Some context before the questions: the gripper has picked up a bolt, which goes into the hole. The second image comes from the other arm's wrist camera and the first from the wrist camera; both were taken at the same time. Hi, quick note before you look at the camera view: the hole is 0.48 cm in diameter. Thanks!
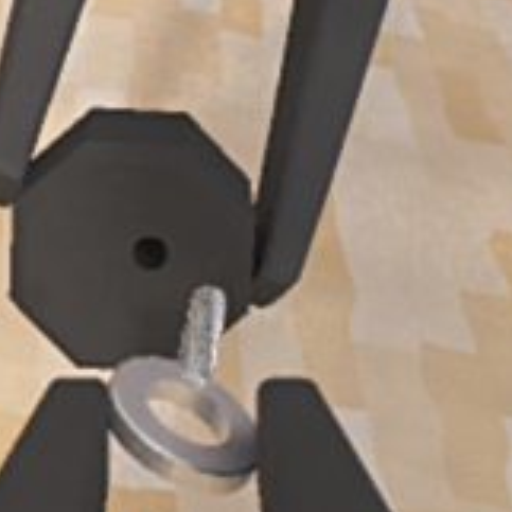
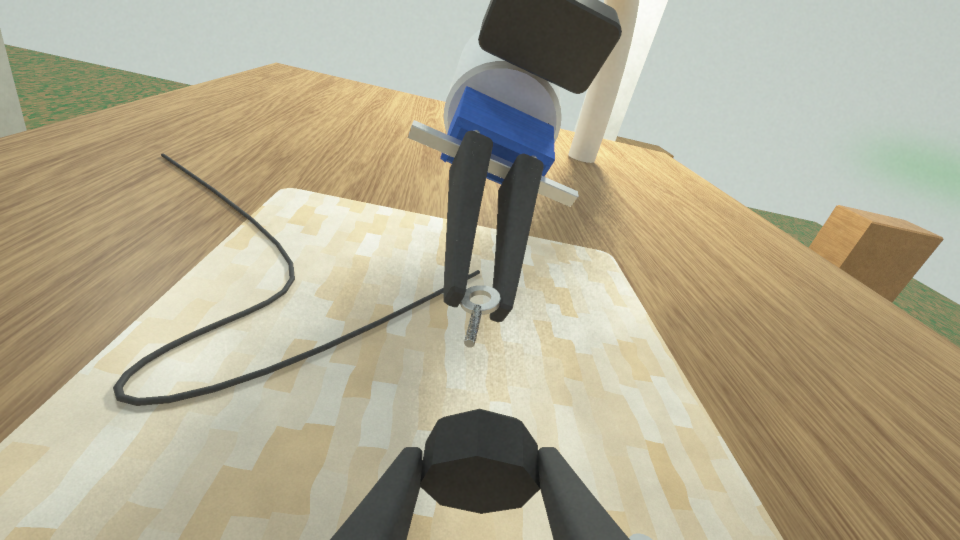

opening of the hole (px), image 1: (150, 253)
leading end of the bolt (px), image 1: (209, 302)
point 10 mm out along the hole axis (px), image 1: (148, 287)
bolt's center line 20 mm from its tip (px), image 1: (188, 396)
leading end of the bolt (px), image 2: (469, 343)
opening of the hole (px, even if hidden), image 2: (476, 431)
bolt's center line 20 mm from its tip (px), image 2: (478, 306)
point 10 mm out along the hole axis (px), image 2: (477, 404)
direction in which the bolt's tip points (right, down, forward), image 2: [-0.16, 0.58, -0.80]
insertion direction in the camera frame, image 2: [-0.05, 0.63, -0.78]
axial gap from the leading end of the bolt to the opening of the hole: 27.9 mm
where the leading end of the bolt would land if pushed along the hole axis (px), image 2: (463, 414)
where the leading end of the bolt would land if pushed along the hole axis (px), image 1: (204, 203)
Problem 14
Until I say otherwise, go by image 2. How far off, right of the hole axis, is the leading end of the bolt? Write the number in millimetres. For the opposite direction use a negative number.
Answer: -4.3
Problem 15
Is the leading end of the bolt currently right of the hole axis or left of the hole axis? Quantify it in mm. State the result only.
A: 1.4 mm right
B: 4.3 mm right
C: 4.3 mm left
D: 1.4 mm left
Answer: C
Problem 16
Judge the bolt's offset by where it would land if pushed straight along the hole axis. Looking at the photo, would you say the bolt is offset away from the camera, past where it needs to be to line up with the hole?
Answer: No
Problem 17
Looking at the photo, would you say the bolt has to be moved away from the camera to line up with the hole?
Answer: Yes
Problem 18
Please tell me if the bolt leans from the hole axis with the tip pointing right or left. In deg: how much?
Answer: 6° left
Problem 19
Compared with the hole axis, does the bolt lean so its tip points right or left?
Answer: left
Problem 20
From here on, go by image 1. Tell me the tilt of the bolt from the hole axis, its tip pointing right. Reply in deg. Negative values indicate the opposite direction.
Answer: 7
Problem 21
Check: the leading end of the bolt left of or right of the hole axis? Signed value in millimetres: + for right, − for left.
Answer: 7.2
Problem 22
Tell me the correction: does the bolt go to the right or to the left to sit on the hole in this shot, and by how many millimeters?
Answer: To the left, 7.2 millimeters
